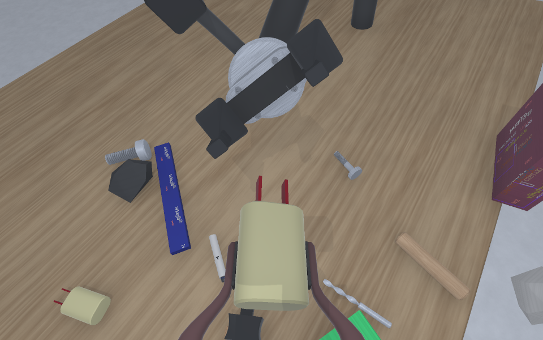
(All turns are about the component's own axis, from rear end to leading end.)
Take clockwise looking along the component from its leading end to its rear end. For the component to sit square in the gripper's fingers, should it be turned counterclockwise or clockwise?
Clockwise
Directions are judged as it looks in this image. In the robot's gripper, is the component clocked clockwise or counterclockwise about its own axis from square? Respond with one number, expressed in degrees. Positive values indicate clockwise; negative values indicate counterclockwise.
+14
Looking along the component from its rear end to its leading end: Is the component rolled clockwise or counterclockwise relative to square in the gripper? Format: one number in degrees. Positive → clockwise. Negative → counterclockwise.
+14
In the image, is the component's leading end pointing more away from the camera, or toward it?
Away
